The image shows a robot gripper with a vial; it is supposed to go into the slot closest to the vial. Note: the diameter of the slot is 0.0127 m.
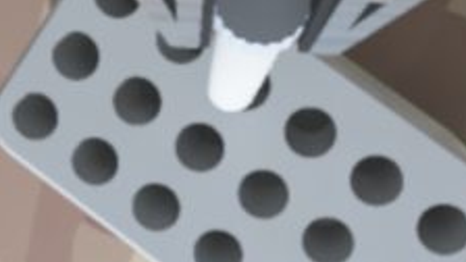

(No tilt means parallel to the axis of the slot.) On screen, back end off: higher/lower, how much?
Higher, 19°

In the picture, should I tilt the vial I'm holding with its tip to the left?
No

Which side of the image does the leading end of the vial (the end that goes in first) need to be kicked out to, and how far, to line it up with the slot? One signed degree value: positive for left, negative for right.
-9°

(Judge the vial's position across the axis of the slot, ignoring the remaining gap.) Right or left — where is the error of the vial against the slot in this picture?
Left

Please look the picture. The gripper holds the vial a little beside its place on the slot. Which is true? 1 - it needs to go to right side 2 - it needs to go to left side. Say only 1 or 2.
1

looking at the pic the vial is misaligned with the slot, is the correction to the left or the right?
to the right
